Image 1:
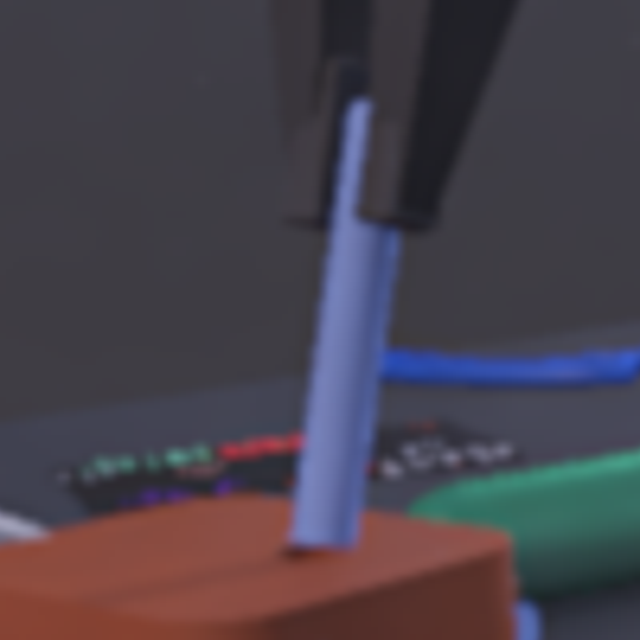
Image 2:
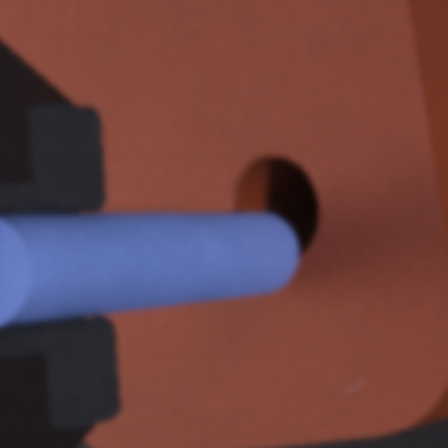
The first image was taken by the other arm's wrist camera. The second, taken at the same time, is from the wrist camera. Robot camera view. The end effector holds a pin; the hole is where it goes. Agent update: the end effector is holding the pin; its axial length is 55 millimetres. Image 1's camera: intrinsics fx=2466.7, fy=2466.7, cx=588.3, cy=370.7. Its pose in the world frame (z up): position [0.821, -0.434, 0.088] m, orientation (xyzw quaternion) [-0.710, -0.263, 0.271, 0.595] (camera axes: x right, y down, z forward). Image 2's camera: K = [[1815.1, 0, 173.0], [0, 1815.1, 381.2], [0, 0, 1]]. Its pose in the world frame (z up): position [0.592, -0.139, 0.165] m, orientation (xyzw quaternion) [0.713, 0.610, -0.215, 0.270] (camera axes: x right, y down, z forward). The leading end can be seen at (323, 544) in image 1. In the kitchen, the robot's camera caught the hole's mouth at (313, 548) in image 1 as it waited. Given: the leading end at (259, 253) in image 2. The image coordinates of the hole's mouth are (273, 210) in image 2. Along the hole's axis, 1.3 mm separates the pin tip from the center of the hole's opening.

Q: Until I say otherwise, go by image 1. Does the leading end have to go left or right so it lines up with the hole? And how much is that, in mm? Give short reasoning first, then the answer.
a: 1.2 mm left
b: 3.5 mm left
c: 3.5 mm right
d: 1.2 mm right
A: Leading end at (323, 544), hole at (313, 548)
Gap along the axis ≈ 1.3 mm
Pushed straight in, it lands at (324, 554)
Its miss has a component of 9.9 px right
Scale that way ≈ 8.05 px/mm
Offset = 9.9 / 8.05 = 1.2 mm
Answer: a
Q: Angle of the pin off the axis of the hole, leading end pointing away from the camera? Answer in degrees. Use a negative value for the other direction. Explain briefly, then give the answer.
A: If it were straight, the pin would be seen about 78° from end-on
It's seen about 89° from end-on
Its back end leans 89 - 78 = 11° away from the camera, so its leading end points toward the camera
Answer: -11
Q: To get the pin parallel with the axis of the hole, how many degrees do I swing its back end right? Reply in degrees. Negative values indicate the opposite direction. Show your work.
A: Leading end at (323, 544)
30 mm back along its center line: (356, 305)
If it were straight, that would be at (301, 304)
The difference has a component of 54.7 px right
At about 8.12 px/mm, that's 54.7 / 8.12 = 6.7 mm
Its back end leans asin(6.7 / 30) = 13° that way, so its leading end points left
Answer: -13
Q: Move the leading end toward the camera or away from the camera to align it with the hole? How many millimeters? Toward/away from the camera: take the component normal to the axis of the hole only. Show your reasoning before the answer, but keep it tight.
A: Image 1: leading end at (323, 544), hole at (313, 548)
Image 2: leading end at (259, 253), hole at (273, 210)
Let g be the gap along the axis, d the offset away from image 1's camera, and s the offset to the right in image 1
s ≈ 1.2 mm
In image 1 it looks 0.4 mm out along the axis: 0.98 g + 0.21 d = 0.4
In image 2 it looks 4.0 mm across the axis (down is positive): -0.84 d + 0.54 s = 4.0
Solving: g = 1.3 mm, d = -4.0 mm
Answer: 4.0 mm away
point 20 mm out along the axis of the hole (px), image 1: (299, 391)
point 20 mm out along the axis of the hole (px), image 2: (138, 221)
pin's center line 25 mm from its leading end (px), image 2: (155, 260)
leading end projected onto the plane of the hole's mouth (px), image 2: (267, 252)
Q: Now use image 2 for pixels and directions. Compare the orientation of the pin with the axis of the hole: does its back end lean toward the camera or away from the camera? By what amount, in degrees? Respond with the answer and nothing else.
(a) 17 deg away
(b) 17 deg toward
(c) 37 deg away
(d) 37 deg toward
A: b
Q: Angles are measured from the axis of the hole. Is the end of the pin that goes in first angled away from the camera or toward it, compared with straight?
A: away
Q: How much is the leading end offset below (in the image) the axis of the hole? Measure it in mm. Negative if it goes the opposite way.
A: 4.0
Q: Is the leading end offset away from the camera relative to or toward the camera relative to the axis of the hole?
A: away
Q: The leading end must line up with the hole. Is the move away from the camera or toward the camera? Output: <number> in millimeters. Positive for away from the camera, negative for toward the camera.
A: -1.2
